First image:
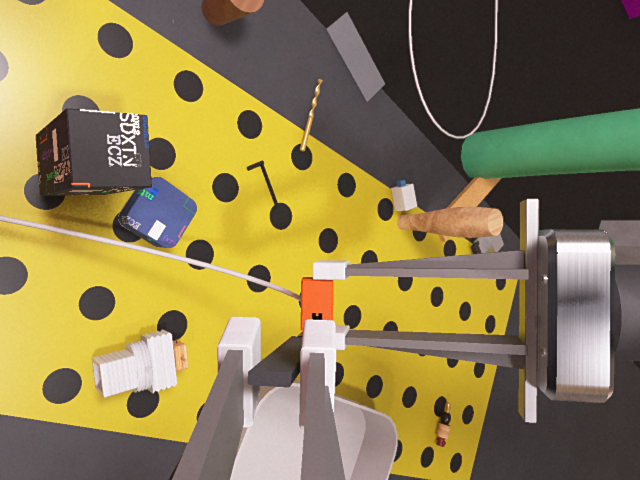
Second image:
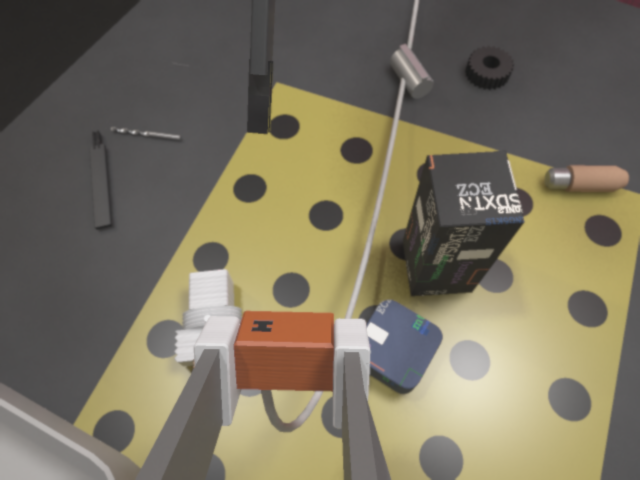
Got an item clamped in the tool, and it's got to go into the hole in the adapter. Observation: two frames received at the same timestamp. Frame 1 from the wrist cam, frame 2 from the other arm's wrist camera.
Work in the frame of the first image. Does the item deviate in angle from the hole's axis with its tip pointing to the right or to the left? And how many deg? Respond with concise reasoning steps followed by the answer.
Tip at (308, 337)
50 mm back along its center line: (289, 357)
If it were straight, that would be at (298, 368)
The difference has a component of 9.2 px to the left
At about 3.15 px/mm, that's 9.2 / 3.15 = 2.9 mm
Its tail end leans asin(2.9 / 50) = 3° that way, so its tip points to the right
Final answer: 3° right

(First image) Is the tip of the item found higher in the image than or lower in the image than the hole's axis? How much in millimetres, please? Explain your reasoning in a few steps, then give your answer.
Tip at (308, 337), hole at (317, 318)
Gap along the axis ≈ 55.2 mm
Pushed straight in, it lands at (315, 316)
Its miss has a component of 2.1 px toward the top of the picture
Scale that way ≈ 1.89 px/mm
Offset = 2.1 / 1.89 = 1.1 mm
Final answer: 1.1 mm higher

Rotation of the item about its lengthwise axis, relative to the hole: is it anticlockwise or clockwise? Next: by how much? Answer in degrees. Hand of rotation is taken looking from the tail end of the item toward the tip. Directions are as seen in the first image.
1° clockwise

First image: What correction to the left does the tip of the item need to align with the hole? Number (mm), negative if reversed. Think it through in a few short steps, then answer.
Tip at (308, 337), hole at (317, 318)
Gap along the axis ≈ 55.2 mm
Pushed straight in, it lands at (315, 316)
Its miss has a component of 2.0 px to the left
Scale that way ≈ 1.89 px/mm
Offset = 2.0 / 1.89 = 1.1 mm
Final answer: -1.1

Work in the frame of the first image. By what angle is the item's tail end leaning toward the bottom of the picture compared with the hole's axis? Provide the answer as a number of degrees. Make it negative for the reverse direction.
-4

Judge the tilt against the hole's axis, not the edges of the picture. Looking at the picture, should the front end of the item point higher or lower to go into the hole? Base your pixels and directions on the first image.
higher
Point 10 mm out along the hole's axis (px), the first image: (316, 321)
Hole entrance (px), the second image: (262, 325)
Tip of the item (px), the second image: (258, 132)
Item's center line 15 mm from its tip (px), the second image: (261, 66)
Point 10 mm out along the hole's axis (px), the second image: (261, 295)
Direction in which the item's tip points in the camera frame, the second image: [-0.08, 0.93, 0.36]
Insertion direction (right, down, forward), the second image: [-0.01, 0.91, 0.41]
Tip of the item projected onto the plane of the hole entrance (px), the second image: (266, 323)

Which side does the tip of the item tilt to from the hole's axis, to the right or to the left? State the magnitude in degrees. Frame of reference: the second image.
5° left

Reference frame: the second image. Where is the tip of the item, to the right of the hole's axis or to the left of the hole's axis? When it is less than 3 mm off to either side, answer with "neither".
neither

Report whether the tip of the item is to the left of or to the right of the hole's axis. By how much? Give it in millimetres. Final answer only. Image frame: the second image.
1.2 mm right
